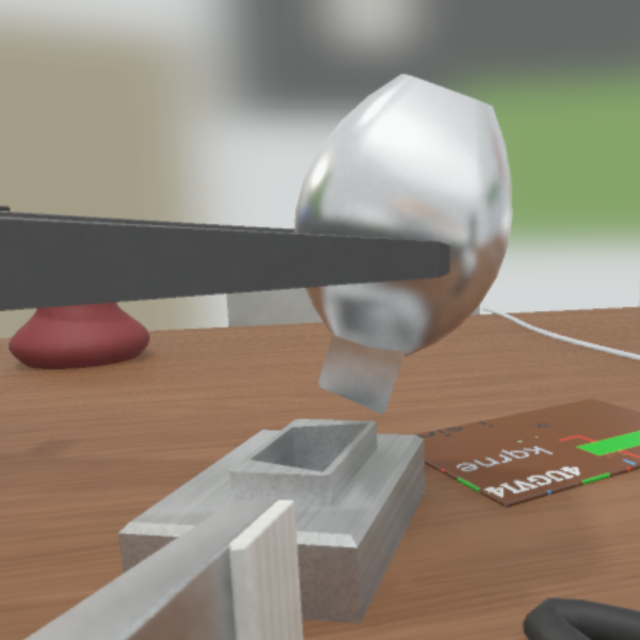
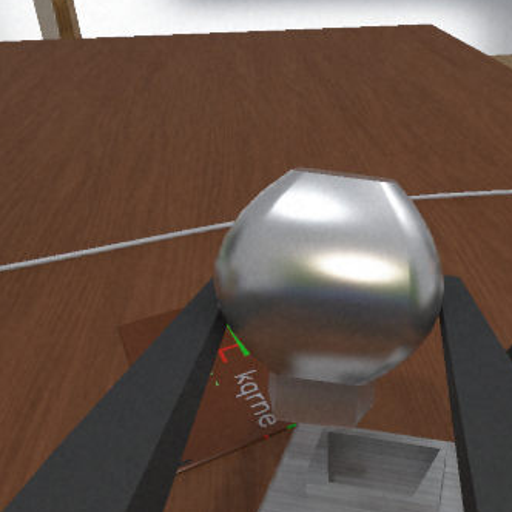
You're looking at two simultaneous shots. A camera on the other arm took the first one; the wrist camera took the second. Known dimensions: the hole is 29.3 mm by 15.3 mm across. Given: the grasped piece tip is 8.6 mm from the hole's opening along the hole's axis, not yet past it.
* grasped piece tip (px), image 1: (358, 381)
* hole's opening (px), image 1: (310, 443)
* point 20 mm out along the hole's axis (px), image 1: (304, 340)
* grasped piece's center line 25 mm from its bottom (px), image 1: (392, 269)
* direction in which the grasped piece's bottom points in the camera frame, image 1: [-0.32, 0.90, 0.30]
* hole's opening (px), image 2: (376, 463)
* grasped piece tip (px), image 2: (317, 412)
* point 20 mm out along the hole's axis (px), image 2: (376, 401)
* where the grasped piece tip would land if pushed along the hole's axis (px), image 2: (318, 437)
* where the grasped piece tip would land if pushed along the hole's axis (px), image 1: (359, 420)

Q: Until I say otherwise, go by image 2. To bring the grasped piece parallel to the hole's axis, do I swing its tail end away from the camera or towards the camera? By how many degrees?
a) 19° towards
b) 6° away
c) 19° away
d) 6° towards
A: a

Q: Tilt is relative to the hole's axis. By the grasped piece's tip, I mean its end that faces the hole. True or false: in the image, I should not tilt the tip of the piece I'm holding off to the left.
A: True

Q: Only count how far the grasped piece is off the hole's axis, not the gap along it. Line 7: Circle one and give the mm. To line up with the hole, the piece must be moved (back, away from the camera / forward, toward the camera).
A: Forward, toward the camera, 9 mm

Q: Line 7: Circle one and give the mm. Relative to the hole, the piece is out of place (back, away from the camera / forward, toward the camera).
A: Back, away from the camera, 9 mm

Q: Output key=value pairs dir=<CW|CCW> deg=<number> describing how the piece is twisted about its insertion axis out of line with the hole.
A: dir=CCW deg=10
